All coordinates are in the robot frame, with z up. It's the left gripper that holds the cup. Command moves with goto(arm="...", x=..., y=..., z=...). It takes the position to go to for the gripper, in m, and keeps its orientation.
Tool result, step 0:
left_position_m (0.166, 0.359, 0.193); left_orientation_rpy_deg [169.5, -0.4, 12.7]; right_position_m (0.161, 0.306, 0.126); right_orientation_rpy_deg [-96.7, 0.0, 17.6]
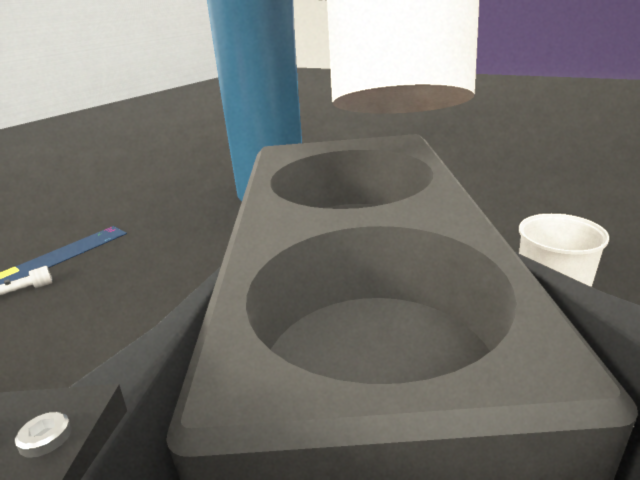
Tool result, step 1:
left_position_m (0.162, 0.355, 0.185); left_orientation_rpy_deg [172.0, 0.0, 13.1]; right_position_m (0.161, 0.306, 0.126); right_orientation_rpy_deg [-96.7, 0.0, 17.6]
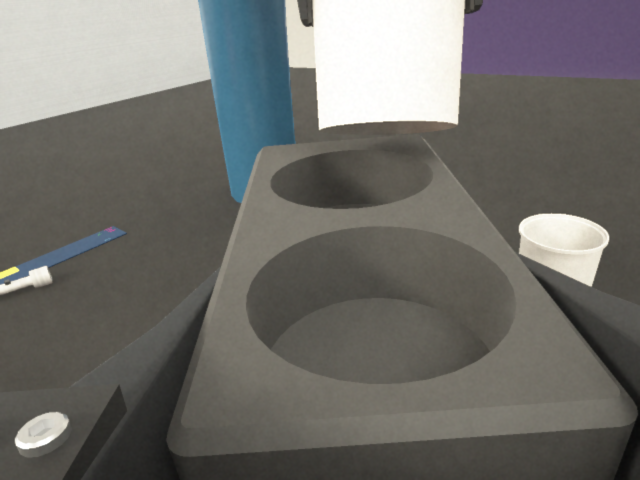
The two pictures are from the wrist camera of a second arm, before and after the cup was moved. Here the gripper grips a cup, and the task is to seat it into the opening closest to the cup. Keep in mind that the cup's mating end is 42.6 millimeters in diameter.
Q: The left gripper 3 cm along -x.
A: goto(arm="left", x=0.132, y=0.355, z=0.185)
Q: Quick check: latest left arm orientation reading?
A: [172.0, 0.0, 13.1]
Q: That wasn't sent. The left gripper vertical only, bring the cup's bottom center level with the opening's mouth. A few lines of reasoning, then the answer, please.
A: Now at (0.162, 0.355, 0.185)
Move by (0.000, 0.000, -0.011)
x: 0.162 + 0.000 = 0.162
y: 0.355 + 0.000 = 0.355
z: 0.185 - 0.011 = 0.174
So: goto(arm="left", x=0.162, y=0.355, z=0.174)
